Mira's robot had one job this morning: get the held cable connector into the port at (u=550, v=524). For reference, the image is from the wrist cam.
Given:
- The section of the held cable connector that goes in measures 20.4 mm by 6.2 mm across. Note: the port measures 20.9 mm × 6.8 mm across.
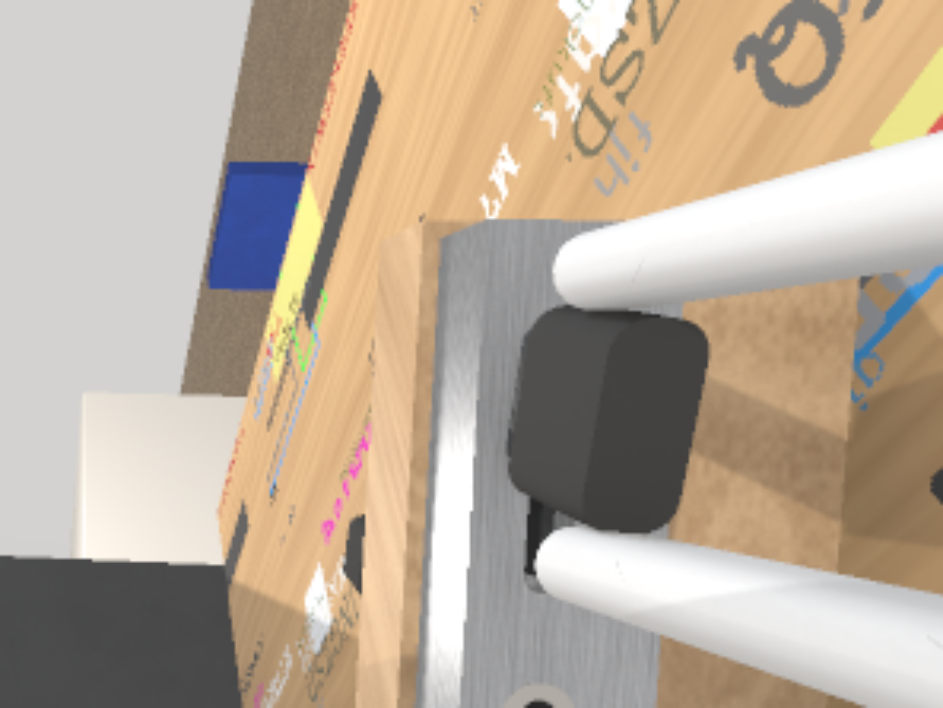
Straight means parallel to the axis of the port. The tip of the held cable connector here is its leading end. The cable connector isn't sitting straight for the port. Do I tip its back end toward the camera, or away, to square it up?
Toward
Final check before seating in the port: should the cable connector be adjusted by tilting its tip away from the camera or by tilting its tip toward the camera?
It should be adjusted by tilting its tip 2° away from the camera.
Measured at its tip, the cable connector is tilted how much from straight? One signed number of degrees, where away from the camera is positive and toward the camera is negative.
-2°
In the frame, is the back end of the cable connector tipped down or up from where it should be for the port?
down
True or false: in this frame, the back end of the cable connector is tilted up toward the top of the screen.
False
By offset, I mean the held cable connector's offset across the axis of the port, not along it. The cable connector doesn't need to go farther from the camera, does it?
Yes, it does.
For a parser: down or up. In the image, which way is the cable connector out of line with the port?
up
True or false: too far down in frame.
False
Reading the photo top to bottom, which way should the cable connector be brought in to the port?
Toward the bottom
